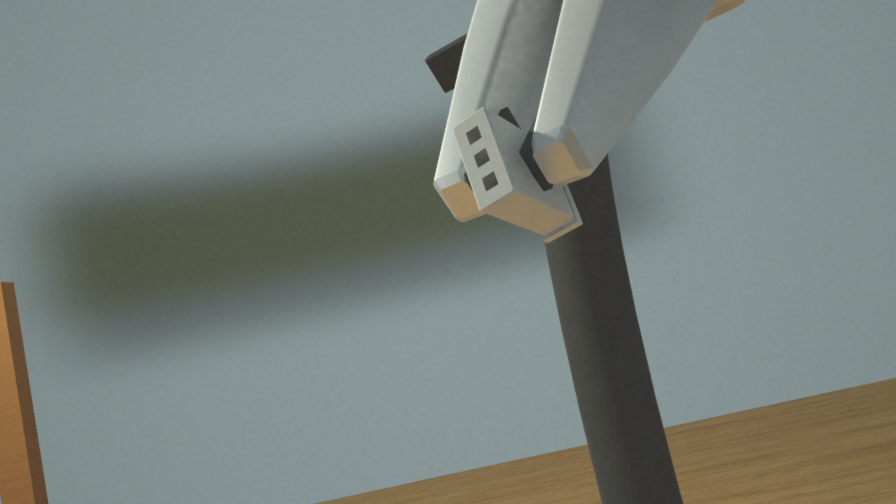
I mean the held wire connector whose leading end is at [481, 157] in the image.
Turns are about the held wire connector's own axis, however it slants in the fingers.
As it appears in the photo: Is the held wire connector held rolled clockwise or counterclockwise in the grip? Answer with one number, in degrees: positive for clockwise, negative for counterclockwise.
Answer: -11
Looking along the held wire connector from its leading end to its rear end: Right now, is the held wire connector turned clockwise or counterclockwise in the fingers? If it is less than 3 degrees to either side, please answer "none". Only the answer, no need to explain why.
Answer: counterclockwise
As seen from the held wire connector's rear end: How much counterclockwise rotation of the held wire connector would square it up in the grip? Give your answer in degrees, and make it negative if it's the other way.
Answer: 11
